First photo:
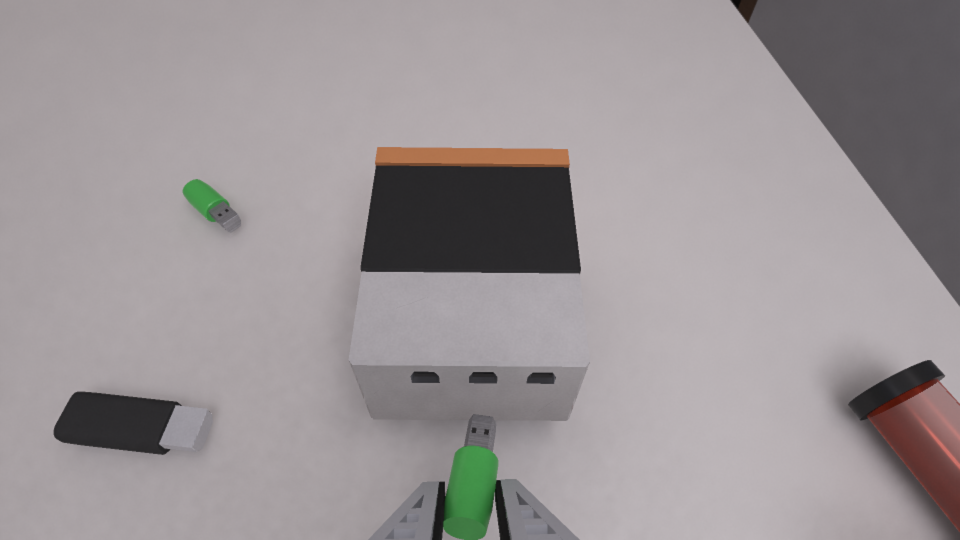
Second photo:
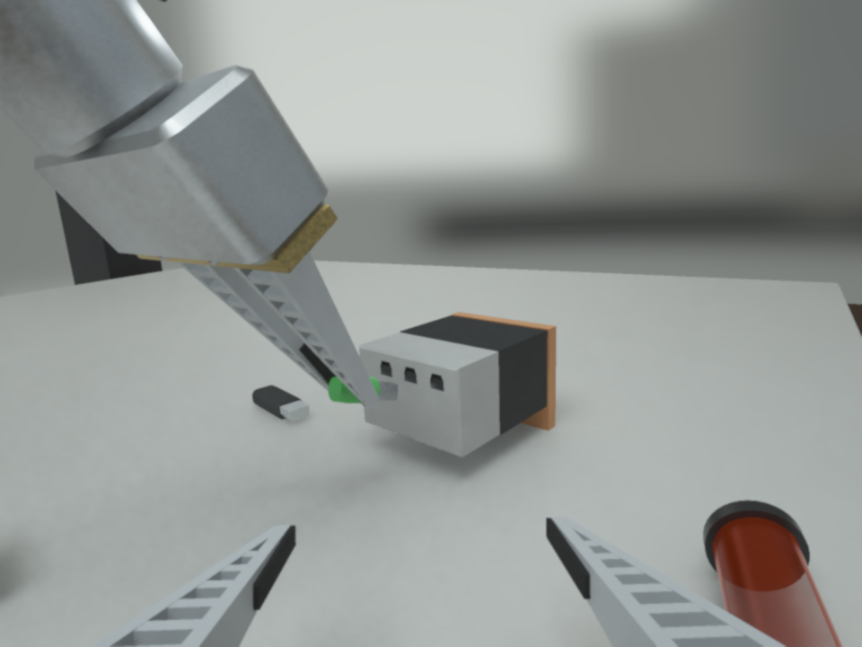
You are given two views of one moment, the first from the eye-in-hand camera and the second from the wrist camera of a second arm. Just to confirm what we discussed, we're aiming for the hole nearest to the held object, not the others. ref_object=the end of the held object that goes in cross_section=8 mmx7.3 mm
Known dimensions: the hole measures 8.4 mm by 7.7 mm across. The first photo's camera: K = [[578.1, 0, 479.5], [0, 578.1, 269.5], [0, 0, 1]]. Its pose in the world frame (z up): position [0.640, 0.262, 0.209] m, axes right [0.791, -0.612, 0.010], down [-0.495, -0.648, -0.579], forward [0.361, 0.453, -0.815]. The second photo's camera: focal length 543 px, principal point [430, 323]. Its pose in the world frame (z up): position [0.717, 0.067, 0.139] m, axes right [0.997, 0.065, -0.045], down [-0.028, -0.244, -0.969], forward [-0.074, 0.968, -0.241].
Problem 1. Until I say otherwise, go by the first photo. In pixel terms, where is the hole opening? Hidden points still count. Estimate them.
[483, 377]
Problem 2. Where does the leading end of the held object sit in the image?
[482, 422]
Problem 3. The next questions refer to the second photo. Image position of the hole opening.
[410, 375]
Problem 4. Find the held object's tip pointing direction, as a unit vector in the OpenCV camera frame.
[0.75, 0.10, 0.66]
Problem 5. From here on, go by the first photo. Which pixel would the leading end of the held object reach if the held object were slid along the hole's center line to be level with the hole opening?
[482, 384]
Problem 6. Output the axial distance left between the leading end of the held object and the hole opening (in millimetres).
12.0
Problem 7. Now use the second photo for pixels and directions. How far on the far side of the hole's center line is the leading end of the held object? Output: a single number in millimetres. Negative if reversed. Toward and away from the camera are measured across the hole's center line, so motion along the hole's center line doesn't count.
2.1
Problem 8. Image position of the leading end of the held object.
[393, 390]
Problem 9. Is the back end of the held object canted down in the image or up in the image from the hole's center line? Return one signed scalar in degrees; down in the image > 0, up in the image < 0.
-19
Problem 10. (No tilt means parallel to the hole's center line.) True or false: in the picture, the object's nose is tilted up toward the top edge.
False
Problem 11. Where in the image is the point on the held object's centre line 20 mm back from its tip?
[358, 389]
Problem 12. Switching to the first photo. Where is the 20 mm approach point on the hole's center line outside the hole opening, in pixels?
[483, 444]
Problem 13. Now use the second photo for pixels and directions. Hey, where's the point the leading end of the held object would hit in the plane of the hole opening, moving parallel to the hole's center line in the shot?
[410, 383]
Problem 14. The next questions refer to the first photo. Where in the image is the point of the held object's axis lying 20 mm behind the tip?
[472, 484]
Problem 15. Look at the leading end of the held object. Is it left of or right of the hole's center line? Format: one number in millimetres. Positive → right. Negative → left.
-0.2
